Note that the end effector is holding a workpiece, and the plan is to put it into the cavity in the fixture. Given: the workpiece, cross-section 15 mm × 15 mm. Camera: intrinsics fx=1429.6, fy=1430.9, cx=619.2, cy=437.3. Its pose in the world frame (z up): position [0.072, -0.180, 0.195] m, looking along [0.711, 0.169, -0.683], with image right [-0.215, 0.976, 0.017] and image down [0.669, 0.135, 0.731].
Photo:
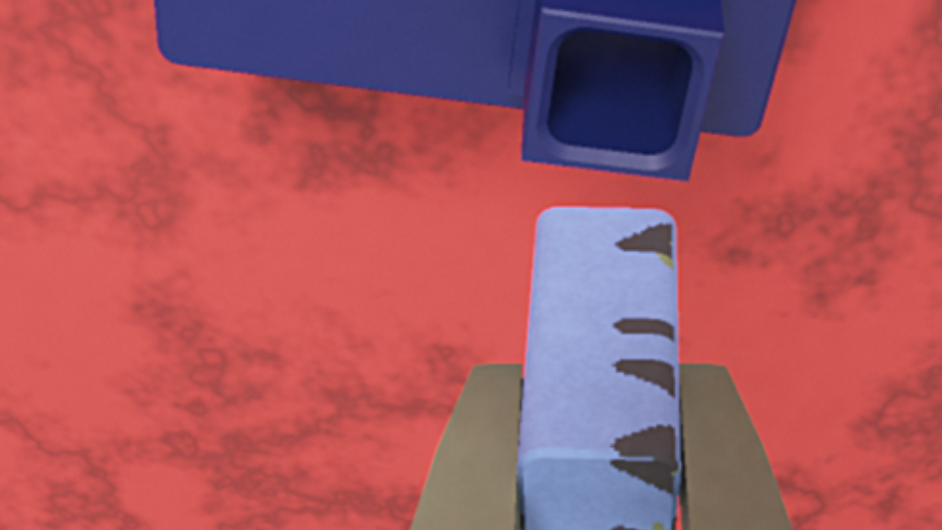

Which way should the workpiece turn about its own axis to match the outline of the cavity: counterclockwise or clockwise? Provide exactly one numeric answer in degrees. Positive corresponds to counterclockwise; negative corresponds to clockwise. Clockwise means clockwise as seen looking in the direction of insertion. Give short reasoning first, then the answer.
Across its tip, its midline runs from (543,256) to (668,259)
Matched to the cavity, that would run from (543,249) to (667,266)
So it's rolled about 8° counterclockwise
=> -8
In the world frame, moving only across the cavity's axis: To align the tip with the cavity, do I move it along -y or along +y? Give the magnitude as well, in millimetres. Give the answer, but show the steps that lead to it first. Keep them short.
Move right ≈ 2.0 mm, along [-0.23, 0.97, 0.00]
Move to the far side ≈ -1.0 mm, along [0.97, 0.23, 0.00]
y: 2.0 × 0.97 + -1.0 × 0.23 = 1.7 mm
=> 1.7 mm +y
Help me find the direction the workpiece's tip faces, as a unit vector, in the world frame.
[-0.03, 0.03, -1.00]
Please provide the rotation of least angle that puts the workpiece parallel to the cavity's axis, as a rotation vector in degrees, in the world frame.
[-1, -2, 0]
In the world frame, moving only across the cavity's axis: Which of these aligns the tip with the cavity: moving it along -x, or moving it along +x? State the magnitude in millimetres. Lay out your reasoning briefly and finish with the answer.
Move right ≈ 2.0 mm, along [-0.23, 0.97, 0.00]
Move to the far side ≈ -1.0 mm, along [0.97, 0.23, 0.00]
x: 2.0 × -0.23 + -1.0 × 0.97 = -1.4 mm
=> 1.4 mm -x
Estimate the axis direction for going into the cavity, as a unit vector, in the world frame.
[0.00, 0.00, -1.00]
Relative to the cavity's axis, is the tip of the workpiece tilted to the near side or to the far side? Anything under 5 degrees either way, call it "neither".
neither
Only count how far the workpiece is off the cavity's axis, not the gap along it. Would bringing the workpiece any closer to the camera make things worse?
No
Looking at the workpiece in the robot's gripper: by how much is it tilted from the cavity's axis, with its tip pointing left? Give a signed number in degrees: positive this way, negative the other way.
-2
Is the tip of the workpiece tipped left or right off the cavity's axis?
Right
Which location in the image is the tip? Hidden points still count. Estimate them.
(605,258)
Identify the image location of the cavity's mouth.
(619,101)
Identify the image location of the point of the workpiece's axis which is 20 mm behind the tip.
(601,390)
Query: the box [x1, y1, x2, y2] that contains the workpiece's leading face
[541, 207, 671, 305]
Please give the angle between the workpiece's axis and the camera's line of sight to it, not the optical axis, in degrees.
41
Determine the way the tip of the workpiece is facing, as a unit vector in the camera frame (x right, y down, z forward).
[0.01, -0.75, 0.66]
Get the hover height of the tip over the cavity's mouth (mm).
28.7
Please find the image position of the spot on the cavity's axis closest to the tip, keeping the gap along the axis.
(623,251)
